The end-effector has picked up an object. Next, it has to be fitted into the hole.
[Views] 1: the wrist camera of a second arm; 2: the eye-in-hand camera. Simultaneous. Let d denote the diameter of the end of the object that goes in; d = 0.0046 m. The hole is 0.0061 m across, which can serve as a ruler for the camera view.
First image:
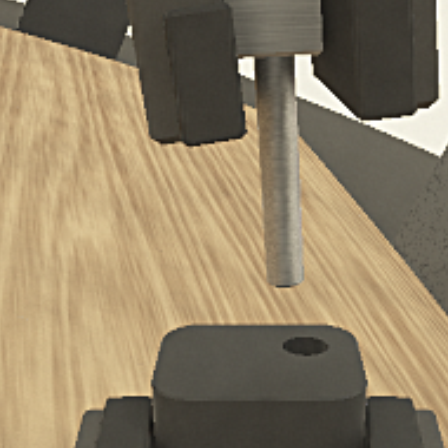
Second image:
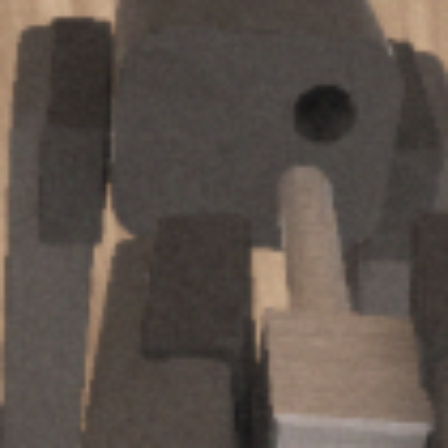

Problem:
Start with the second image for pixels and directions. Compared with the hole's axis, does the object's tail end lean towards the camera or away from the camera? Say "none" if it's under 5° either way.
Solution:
none

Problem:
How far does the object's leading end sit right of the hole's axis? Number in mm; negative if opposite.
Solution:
-4

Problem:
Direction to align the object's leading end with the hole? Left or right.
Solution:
right

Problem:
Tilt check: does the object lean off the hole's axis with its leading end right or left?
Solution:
right

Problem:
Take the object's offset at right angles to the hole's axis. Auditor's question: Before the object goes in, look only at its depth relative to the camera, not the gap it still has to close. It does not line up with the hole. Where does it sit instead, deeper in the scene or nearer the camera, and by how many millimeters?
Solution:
Deeper in the scene, 1 mm
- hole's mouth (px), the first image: (305, 345)
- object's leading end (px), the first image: (285, 282)
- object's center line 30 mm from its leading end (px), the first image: (272, 38)
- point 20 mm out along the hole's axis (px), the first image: (308, 197)
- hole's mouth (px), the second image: (324, 114)
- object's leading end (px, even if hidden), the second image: (303, 187)
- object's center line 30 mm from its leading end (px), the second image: (329, 384)
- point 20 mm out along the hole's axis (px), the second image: (356, 218)
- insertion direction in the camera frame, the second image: [-0.11, -0.53, 0.84]
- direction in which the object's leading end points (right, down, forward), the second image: [-0.06, -0.53, 0.85]
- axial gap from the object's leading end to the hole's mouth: 10 mm
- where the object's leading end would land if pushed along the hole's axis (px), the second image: (290, 138)
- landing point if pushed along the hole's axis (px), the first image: (284, 354)

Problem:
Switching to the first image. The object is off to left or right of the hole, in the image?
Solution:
Left

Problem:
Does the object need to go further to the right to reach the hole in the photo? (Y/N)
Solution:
Y

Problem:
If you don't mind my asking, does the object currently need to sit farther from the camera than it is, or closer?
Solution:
farther

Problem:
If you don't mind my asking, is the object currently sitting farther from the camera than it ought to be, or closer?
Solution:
closer
